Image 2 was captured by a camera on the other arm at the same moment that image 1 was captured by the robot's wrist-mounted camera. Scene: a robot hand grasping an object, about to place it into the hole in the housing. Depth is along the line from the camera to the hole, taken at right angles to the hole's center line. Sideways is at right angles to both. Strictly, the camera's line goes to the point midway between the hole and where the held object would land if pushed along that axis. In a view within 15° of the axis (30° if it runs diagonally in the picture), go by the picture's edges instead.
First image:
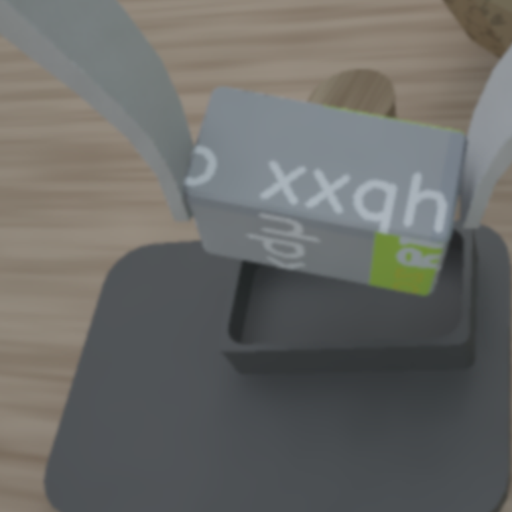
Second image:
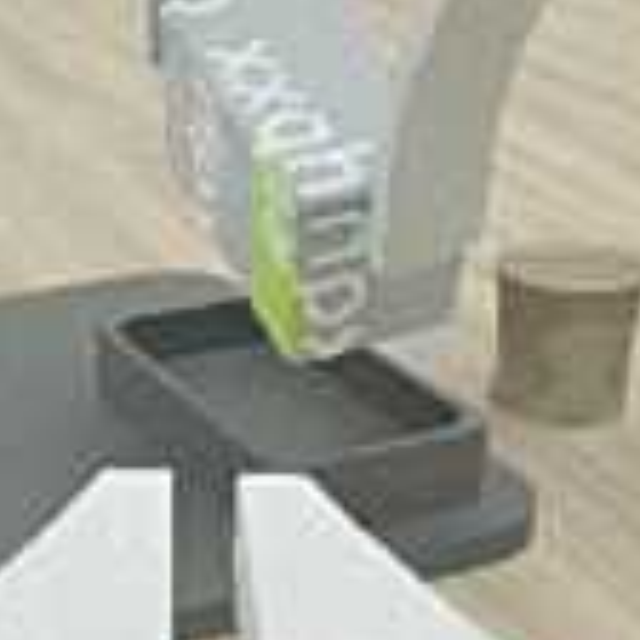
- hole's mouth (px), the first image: (344, 285)
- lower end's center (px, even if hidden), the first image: (328, 225)
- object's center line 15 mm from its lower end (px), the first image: (327, 188)
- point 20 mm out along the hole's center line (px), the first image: (320, 232)
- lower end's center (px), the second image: (302, 236)
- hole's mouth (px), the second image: (278, 368)
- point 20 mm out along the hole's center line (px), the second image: (282, 231)
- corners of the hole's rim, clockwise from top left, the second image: (105, 322), (277, 291), (477, 421), (281, 465)
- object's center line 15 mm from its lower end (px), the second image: (306, 143)
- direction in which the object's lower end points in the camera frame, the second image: [0.03, 0.67, 0.74]
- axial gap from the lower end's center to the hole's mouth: 19 mm
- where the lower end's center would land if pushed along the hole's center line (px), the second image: (297, 368)
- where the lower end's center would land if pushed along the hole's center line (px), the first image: (350, 276)

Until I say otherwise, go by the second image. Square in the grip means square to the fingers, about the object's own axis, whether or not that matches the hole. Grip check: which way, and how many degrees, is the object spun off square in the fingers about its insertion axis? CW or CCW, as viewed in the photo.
CW 11°

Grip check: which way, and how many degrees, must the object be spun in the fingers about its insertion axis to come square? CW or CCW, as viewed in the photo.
CCW 11°

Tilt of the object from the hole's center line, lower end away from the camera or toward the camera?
away

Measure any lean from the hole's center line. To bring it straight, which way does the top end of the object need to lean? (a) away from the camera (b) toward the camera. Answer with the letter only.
a

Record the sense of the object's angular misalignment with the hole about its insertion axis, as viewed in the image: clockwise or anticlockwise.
clockwise

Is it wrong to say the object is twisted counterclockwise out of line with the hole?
Yes

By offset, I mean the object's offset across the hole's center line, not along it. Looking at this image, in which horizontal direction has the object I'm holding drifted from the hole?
To the right.

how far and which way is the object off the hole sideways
3 mm right

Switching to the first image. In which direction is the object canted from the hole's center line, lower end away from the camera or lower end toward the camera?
away
